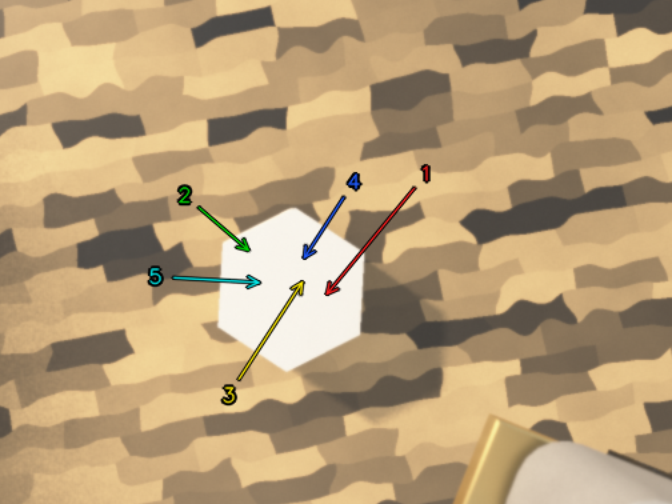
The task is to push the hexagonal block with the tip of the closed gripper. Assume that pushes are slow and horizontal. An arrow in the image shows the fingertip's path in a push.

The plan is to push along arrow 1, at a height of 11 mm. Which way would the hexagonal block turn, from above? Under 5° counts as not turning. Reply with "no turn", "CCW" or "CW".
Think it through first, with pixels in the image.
The push goes from (414, 188) to (327, 293).
In the image, it goes mostly down.
The center of mass is at (288, 286).
The push's line passes right of the center of mass.
Pushing down, right of the center of mass, turns it clockwise.
Answer: CW
